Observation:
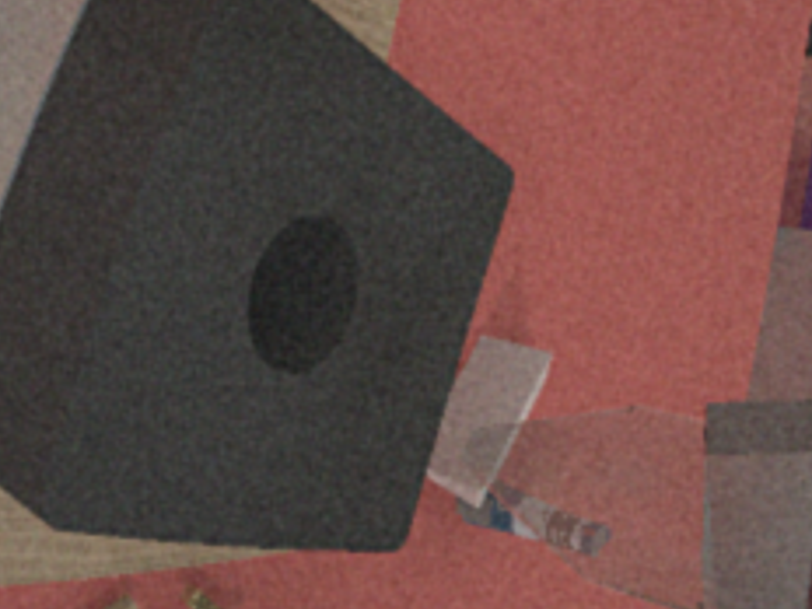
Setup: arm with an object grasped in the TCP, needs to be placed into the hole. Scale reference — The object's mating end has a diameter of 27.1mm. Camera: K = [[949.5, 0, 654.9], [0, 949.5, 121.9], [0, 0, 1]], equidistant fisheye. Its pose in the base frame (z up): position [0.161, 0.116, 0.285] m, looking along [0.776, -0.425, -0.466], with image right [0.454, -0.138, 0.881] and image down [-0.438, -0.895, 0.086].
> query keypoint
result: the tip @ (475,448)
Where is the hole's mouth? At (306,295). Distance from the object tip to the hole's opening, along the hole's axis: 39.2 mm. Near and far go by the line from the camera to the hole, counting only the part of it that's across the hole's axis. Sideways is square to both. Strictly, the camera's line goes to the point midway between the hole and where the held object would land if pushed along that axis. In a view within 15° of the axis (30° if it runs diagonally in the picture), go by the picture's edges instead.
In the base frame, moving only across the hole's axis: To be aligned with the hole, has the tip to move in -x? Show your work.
Move down in the image ≈ -15.1 mm, along [-0.77, -0.64, 0.00]
Move away from the camera ≈ -2.8 mm, along [0.64, -0.76, -0.10]
x: -15.1 × -0.77 + -2.8 × 0.64 = 9.8 mm
Answer: No
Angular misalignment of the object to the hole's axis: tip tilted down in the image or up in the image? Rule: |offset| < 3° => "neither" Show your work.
Tip at (475,448)
30 mm back along its center line: (655,505)
If it were straight, that would be at (656,504)
The difference has a component of 1.4 px down in the image
At about 6.96 px/mm, that's 1.4 / 6.96 = 0.2 mm
Its rear end leans asin(0.2 / 30) = 0° that way
Answer: neither
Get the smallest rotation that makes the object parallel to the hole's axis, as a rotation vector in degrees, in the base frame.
[0, 1, 0]
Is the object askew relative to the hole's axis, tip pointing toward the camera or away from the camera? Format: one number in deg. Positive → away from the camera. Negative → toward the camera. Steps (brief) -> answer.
If it were straight, the object would be seen about 62° from end-on
It's seen about 61° from end-on
Its rear end leans 62 - 61 = 1° toward the camera, so its tip points away from the camera
Answer: 1
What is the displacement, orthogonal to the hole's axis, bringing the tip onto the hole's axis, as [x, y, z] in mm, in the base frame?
[9.9, 11.8, 0.3]
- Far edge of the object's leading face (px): (486,450)
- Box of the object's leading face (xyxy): [463, 427, 487, 469]
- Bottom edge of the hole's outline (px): (281,372)
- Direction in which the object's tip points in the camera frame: [-0.91, -0.13, 0.39]
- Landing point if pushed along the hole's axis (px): (289,380)
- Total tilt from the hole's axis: 1°
